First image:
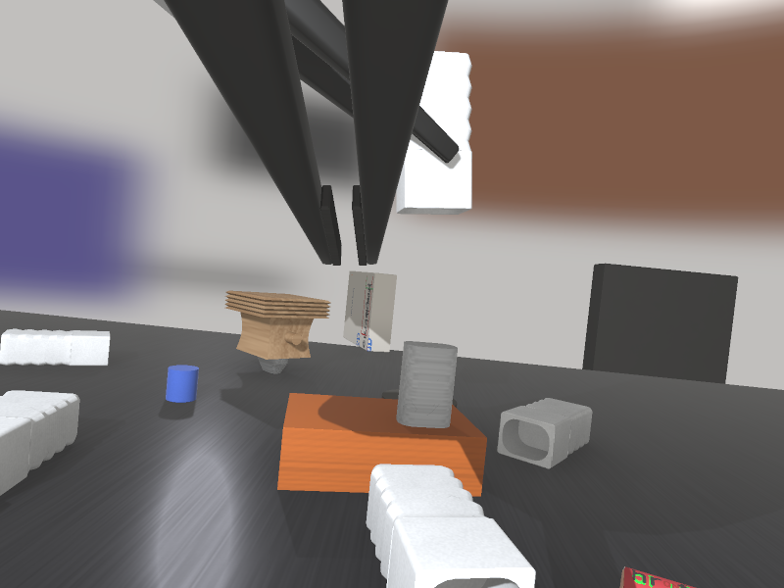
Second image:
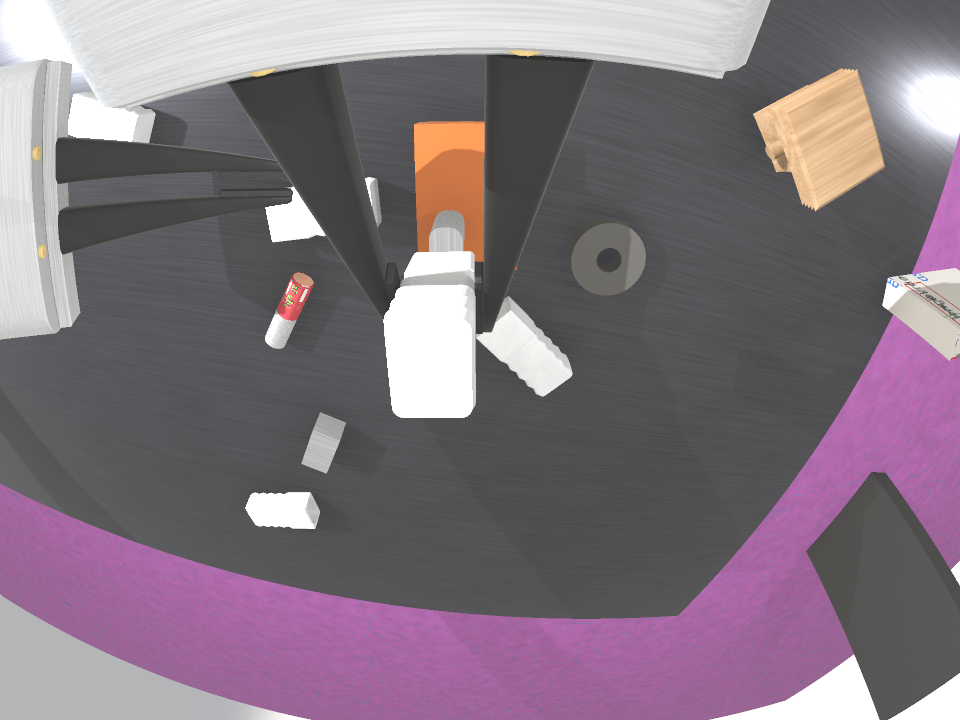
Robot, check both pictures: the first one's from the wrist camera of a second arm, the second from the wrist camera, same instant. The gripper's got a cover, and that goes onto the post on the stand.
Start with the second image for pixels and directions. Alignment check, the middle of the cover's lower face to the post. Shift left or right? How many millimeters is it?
2.4 mm left
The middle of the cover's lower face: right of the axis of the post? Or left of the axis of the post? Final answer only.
right
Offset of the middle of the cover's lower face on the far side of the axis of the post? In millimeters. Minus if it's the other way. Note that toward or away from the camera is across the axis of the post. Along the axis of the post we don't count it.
-4.3
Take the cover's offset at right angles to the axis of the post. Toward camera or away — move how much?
4.3 mm away from the camera.
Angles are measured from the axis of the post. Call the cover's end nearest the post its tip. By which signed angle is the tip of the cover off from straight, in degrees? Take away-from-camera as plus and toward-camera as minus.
+5.8°
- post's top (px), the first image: (430,344)
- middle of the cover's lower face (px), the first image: (433,211)
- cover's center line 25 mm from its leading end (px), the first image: (433,148)
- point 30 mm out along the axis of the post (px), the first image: (438,269)
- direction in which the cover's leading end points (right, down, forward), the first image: [0.00, 1.00, 0.04]
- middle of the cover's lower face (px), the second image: (444,289)
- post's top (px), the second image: (445,250)
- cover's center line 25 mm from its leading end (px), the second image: (439,316)
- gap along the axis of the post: 52.9 mm
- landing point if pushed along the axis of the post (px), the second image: (452,241)
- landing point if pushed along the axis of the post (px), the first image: (419,343)
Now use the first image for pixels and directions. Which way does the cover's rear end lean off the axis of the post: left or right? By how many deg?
5.8 degrees left
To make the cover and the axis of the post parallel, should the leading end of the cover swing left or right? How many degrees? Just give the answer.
5.8 degrees left
